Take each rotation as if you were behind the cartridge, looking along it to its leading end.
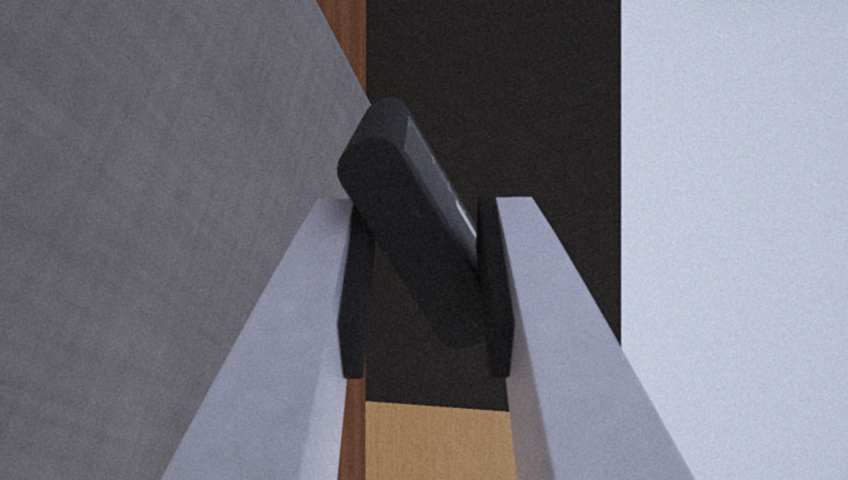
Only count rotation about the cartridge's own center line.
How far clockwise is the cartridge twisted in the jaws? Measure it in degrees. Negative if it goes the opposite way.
-30
